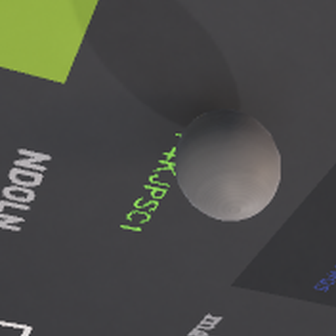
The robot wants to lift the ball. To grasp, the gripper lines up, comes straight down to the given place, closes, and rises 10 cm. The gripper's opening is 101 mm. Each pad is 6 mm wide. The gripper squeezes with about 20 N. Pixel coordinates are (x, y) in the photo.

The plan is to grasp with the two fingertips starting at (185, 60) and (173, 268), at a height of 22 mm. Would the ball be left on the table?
Yes.
